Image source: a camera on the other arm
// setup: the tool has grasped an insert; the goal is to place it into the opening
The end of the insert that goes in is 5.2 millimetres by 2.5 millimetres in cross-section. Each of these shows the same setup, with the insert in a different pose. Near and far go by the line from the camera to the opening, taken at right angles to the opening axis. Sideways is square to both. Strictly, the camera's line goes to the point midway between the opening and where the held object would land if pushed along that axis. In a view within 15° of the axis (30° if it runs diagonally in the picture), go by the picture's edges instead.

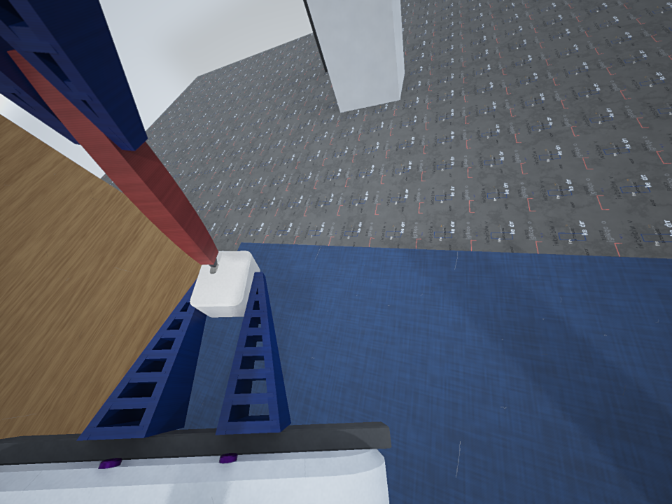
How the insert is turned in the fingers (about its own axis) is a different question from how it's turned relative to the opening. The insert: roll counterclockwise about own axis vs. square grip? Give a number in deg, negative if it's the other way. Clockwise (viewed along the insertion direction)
9
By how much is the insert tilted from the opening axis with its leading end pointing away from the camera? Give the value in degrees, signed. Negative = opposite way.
-7
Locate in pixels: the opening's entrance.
[214, 268]
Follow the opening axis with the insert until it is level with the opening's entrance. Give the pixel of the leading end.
[216, 266]
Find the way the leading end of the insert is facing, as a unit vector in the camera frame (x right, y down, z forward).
[0.06, 0.62, 0.78]

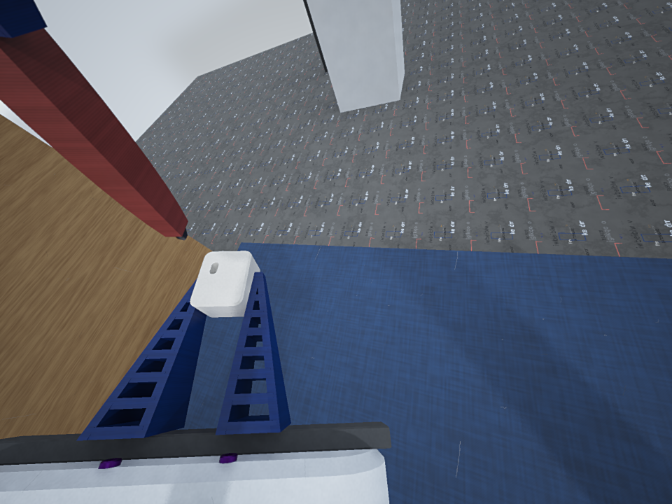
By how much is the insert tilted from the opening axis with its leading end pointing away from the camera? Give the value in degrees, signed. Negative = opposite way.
0
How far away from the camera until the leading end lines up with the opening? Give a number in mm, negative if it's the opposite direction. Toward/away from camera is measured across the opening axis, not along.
0.1
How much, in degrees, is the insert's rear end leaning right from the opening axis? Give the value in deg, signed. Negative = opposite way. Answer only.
0
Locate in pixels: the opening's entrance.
[214, 268]
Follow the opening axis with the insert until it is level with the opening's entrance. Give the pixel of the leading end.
[213, 268]
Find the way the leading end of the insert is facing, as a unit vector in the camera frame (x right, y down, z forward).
[-0.02, 0.53, 0.84]

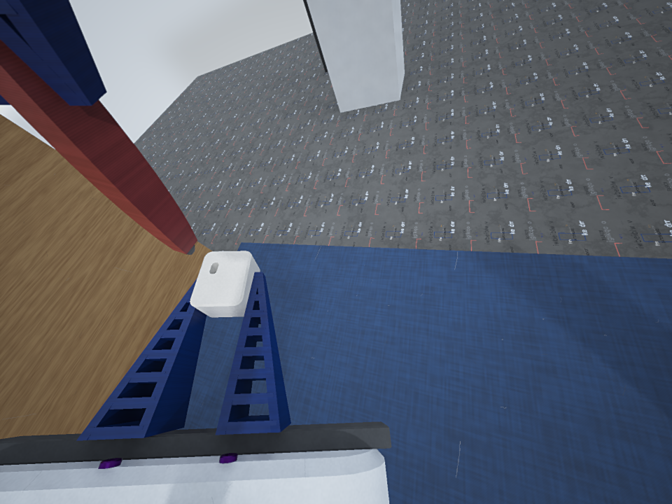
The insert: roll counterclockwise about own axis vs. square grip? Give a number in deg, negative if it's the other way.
-18
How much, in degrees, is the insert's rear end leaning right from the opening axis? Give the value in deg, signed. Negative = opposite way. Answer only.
2
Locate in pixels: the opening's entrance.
[214, 268]
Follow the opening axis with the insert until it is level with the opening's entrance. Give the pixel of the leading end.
[208, 268]
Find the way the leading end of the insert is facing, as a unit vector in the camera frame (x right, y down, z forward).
[-0.06, 0.54, 0.84]
